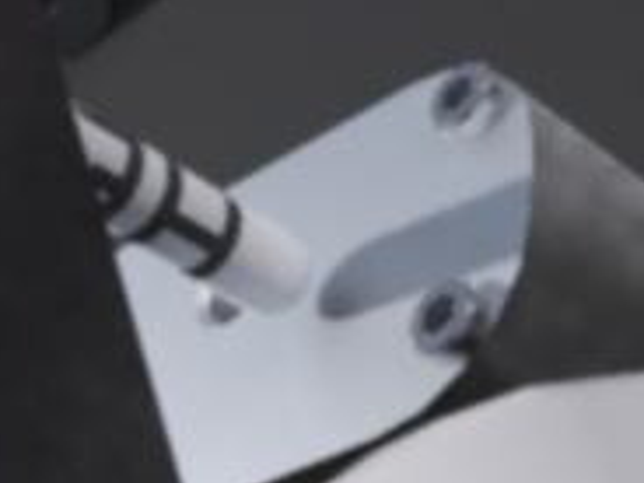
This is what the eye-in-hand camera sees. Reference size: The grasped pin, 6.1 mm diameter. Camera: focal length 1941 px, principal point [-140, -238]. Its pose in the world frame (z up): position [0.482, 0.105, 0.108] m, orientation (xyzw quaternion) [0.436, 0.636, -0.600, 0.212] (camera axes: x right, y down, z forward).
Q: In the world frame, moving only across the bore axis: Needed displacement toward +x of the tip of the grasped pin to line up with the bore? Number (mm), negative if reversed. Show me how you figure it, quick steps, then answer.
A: Move toward the bottom of the picture ≈ 2.1 mm, along [0.99, -0.16, 0.00]
Move away from the viewer ≈ 10.9 mm, along [-0.16, -0.99, 0.00]
x: 2.1 × 0.99 + 10.9 × -0.16 = 0.3 mm
=> 0.3
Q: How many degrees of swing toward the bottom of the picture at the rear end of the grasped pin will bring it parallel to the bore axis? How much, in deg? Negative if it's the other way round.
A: -4
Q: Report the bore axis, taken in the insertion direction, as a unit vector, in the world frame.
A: [0.00, 0.00, -1.00]
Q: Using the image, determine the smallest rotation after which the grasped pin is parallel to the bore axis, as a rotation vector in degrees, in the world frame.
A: [5, -5, 0]
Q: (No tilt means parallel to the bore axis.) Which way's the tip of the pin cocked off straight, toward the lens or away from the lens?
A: Away
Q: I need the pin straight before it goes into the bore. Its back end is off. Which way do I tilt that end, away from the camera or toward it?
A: Away from the camera.
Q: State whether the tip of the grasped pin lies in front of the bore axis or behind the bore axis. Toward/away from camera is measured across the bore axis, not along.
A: In front
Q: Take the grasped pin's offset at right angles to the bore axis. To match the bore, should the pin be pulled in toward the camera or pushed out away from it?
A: Pushed out
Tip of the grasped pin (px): [297, 289]
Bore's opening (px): [232, 279]
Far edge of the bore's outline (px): [214, 266]
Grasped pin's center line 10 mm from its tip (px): [189, 225]
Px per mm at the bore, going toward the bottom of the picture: 13.4
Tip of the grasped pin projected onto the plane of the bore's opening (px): [311, 299]
